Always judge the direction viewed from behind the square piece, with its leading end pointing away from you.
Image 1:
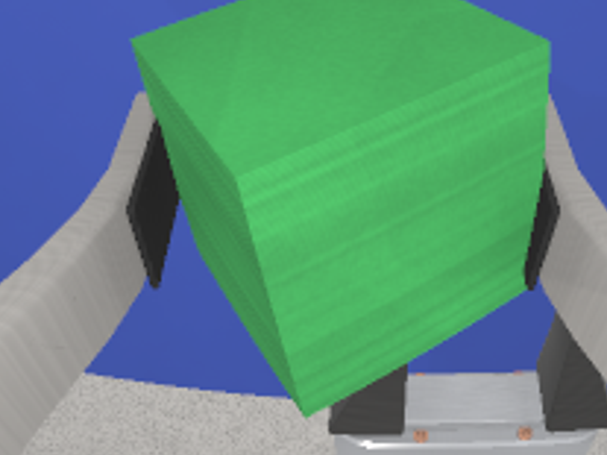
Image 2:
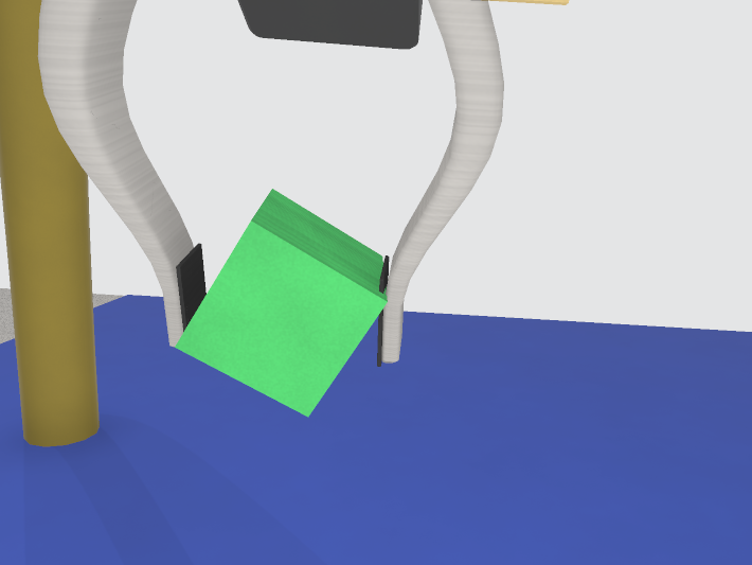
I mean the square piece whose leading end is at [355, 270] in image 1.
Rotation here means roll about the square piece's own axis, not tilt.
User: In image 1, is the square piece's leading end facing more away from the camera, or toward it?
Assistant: away
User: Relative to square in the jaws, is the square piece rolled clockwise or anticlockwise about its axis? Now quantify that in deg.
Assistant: 31° anticlockwise
